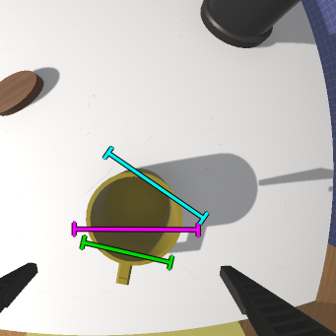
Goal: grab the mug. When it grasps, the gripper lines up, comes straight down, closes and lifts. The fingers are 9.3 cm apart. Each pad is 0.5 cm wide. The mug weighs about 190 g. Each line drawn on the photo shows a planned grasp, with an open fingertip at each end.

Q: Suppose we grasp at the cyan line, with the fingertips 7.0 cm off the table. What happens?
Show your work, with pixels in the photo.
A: Open fingertips: [108, 152] and [203, 218]
Way in: clear.
The fingers overlap it by 1.1 cm from their tips.
They only catch its edge, so the first finger pushes it aside.
Answer: A finger catches its edge, and pushes it aside.
